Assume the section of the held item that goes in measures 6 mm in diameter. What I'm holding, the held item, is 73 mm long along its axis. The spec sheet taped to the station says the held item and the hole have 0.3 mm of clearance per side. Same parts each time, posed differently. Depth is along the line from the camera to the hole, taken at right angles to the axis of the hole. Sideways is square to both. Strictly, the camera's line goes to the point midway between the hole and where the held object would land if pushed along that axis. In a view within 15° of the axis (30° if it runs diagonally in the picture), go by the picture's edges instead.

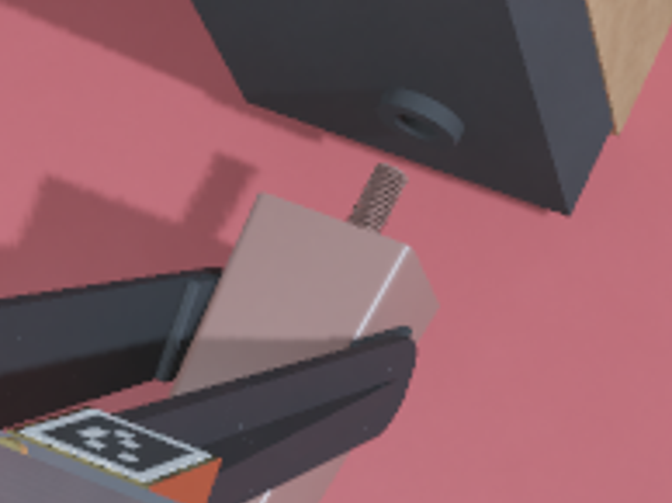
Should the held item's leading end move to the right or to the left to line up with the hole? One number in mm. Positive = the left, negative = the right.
0.0

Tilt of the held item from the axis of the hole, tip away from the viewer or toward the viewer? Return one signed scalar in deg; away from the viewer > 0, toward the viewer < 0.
0

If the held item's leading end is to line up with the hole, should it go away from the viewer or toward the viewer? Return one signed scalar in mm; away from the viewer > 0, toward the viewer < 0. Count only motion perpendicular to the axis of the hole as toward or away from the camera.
0.0

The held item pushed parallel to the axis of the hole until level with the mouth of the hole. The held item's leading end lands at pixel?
(416, 127)

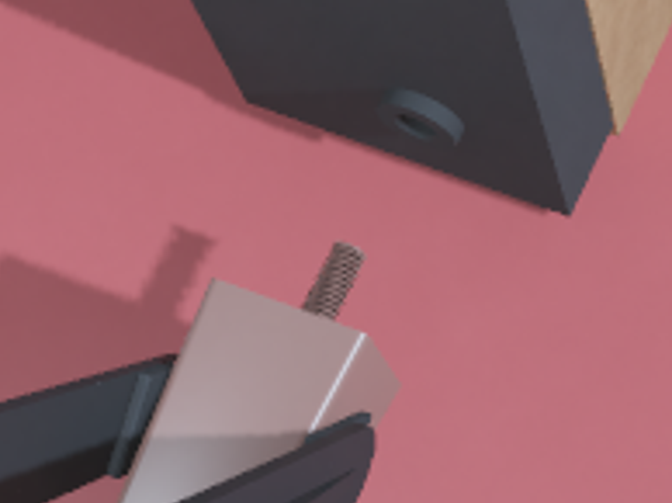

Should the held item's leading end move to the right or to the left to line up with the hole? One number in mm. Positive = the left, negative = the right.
-0.2

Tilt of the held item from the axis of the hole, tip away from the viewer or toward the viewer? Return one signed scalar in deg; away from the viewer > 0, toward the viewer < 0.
-2

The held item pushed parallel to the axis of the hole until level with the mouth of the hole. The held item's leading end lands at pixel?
(415, 127)

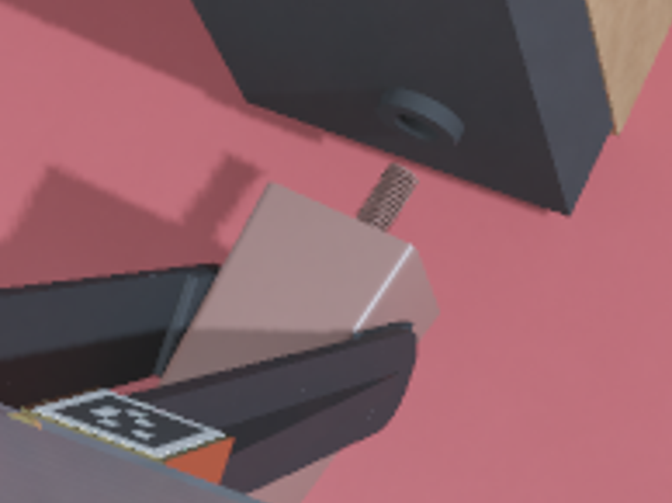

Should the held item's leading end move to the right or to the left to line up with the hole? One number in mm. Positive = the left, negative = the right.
1.7

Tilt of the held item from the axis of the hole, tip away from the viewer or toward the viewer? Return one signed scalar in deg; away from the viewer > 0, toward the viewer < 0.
1

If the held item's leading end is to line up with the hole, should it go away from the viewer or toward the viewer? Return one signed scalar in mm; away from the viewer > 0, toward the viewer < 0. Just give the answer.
1.2

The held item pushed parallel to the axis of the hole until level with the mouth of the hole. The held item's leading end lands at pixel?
(426, 130)

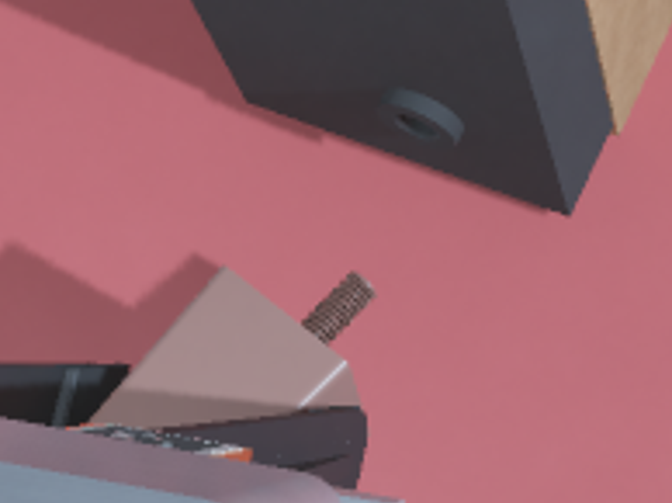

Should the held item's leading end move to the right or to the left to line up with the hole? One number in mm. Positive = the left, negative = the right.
4.2

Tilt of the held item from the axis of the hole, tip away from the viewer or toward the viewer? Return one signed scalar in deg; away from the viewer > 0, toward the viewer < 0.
1

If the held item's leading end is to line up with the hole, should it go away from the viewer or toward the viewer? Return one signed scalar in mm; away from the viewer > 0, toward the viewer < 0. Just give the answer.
0.0

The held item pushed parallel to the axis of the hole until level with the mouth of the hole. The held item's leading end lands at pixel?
(439, 139)

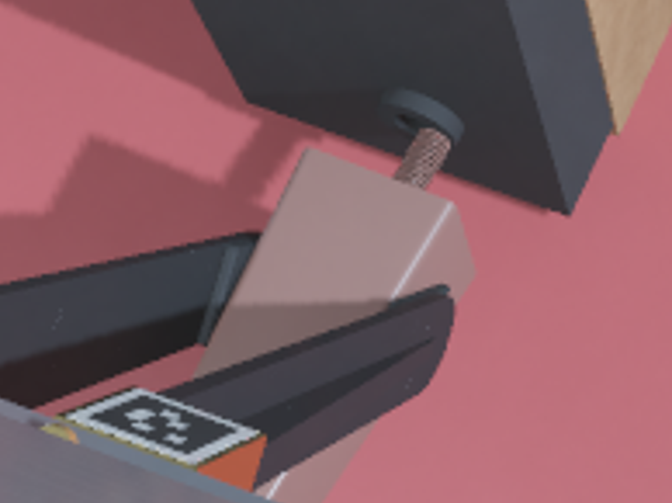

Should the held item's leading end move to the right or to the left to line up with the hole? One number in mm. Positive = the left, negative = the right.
3.6

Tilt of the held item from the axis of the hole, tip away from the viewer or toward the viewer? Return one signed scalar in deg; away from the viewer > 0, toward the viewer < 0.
3

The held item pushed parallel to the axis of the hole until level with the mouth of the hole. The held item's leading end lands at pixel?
(436, 136)
